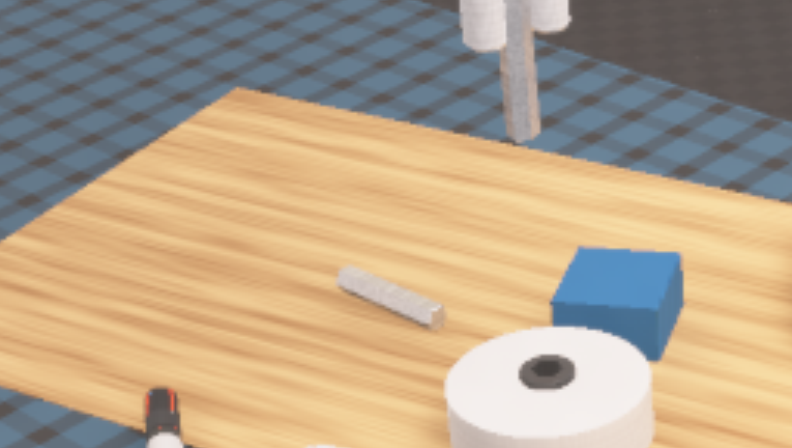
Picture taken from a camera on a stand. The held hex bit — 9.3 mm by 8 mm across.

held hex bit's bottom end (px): (523, 135)
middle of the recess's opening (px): (547, 368)
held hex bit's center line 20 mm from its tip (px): (517, 67)
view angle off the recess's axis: 58°
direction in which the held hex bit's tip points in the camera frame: [0.09, 0.85, 0.51]
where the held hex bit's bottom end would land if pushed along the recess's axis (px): (545, 384)
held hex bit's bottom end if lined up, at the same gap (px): (525, 121)
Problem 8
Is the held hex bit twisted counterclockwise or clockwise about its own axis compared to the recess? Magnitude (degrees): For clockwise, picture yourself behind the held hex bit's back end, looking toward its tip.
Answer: Hard to tell from this view: somewhere between 12° clockwise and 30° counterclockwise. I'd look again from closer, or from another side.
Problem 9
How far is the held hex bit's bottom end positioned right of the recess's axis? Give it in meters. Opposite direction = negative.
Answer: -0.001
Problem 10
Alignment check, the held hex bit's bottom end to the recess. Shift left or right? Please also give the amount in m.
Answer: 0.001 m right
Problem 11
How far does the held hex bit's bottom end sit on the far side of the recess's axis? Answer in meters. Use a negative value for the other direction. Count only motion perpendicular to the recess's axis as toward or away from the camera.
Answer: -0.008
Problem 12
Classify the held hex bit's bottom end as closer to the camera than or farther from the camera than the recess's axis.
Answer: closer
